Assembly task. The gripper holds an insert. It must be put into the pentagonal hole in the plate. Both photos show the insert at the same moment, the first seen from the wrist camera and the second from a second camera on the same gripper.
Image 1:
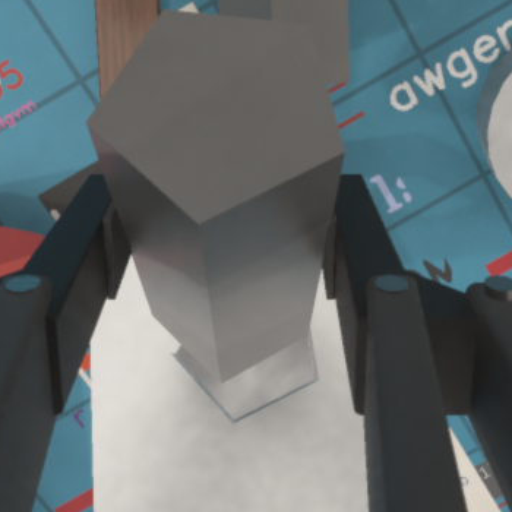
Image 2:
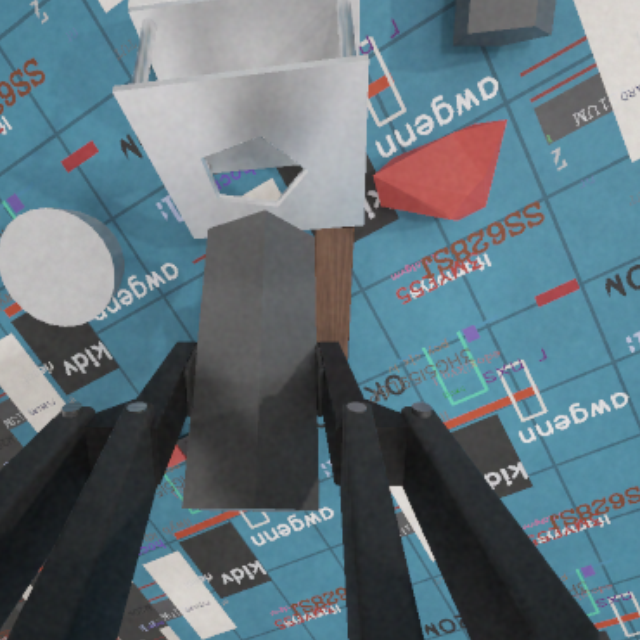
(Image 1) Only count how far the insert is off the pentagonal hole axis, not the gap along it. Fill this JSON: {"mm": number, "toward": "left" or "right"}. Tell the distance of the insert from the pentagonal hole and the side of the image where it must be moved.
{"mm": 2.9, "toward": "right"}

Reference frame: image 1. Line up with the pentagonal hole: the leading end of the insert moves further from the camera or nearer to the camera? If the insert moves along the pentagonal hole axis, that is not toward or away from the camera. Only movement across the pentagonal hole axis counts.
Nearer

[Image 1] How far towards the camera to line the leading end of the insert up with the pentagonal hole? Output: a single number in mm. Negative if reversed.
2.5

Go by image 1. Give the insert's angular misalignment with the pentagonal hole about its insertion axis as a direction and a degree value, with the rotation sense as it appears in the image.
anticlockwise 3 deg

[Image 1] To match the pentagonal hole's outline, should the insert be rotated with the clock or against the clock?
with
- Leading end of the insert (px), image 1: [233, 300]
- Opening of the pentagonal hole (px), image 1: [248, 342]
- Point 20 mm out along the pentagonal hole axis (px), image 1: [246, 320]
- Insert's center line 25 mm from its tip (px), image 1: [231, 264]
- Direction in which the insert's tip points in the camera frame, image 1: [-0.01, 0.53, 0.85]
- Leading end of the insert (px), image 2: [260, 242]
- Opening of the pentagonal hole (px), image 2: [253, 176]
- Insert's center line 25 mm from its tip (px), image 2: [258, 302]
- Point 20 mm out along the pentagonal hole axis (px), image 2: [252, 218]
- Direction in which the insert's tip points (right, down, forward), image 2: [0.01, -0.91, 0.42]
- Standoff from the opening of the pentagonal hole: 29.1 mm
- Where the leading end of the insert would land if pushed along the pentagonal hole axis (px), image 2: [261, 180]
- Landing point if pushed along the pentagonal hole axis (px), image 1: [237, 334]

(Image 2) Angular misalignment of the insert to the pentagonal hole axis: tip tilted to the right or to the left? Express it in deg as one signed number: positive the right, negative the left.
1
